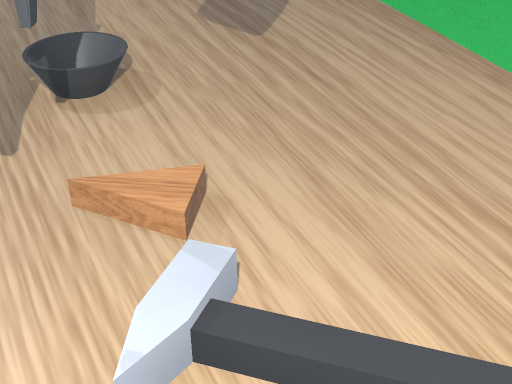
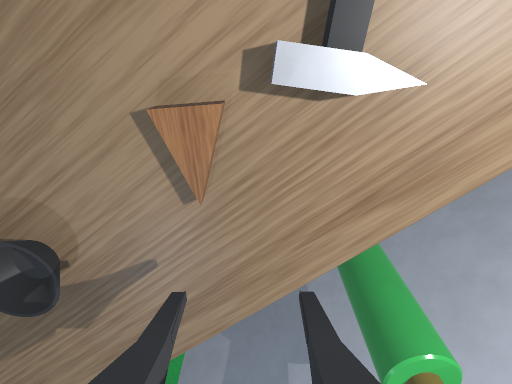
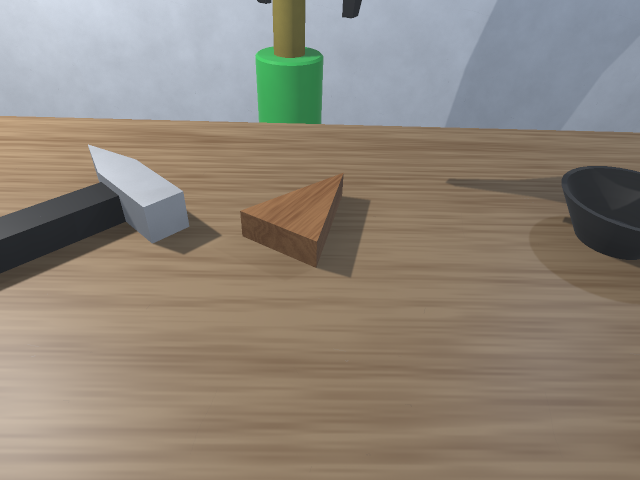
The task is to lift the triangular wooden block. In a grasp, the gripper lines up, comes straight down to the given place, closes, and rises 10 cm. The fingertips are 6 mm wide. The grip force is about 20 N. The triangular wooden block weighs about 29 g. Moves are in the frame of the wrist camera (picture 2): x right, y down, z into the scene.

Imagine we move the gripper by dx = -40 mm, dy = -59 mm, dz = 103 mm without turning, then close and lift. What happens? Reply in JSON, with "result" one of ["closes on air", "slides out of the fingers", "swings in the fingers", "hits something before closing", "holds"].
{"result": "holds"}

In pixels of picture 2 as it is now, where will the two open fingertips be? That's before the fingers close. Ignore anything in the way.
(167, 189) and (237, 188)

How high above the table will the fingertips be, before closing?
6 mm
